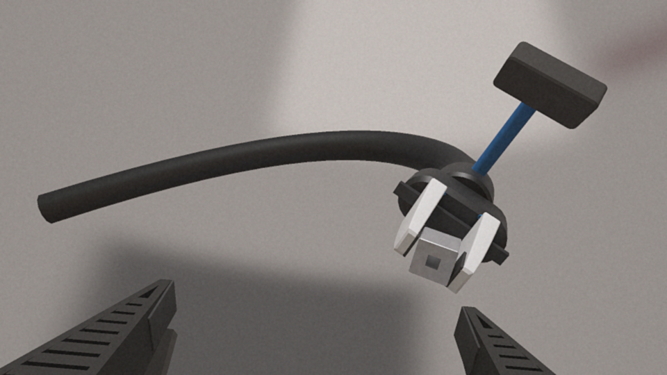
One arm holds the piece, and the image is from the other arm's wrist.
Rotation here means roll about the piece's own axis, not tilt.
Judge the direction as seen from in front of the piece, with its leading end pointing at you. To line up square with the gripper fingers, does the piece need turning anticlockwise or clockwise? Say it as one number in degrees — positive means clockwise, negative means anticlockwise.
16

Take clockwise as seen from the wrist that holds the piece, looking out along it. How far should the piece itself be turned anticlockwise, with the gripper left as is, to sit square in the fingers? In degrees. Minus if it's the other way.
16

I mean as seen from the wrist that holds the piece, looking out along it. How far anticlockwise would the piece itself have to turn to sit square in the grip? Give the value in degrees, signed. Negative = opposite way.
16

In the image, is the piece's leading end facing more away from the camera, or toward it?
toward
